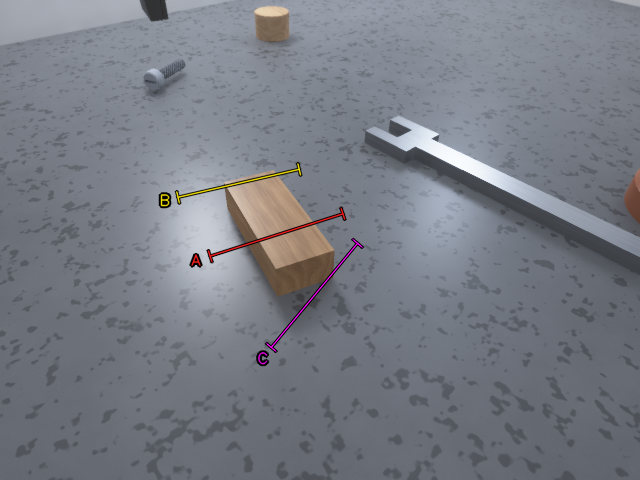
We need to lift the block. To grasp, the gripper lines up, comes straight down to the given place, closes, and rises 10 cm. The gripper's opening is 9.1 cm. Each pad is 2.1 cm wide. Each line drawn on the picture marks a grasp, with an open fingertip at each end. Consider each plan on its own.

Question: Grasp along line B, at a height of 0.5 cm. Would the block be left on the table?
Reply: Yes.

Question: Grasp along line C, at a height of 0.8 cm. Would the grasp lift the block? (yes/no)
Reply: no
